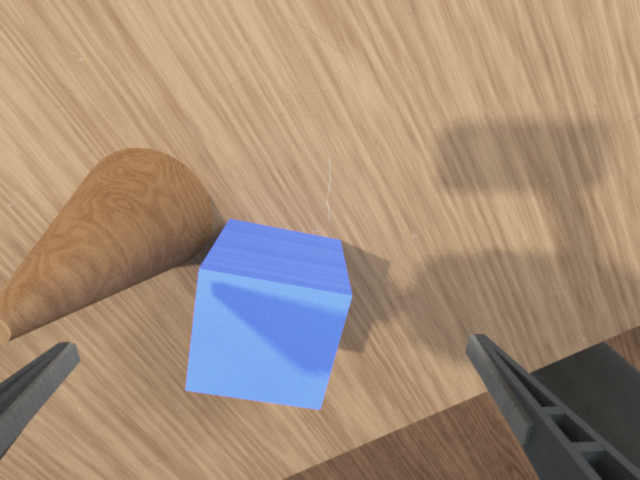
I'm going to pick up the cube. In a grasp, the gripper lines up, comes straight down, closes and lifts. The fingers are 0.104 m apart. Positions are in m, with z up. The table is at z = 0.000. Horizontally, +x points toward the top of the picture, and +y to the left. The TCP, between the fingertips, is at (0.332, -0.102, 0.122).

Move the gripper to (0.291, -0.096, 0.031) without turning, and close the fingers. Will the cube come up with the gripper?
Yes.

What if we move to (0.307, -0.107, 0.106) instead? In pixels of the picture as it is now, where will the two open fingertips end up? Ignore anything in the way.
(138, 382) and (453, 375)
